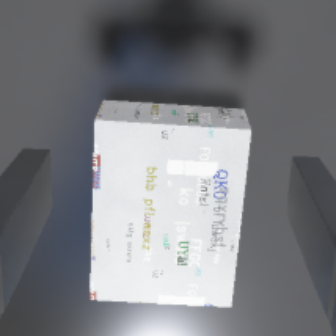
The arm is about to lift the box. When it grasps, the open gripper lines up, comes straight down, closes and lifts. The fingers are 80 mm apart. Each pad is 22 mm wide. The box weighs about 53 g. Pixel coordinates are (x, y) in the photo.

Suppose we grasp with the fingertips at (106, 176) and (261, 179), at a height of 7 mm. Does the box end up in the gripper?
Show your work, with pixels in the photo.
Way in: a finger hits the box at (92, 217).
Answer: No.
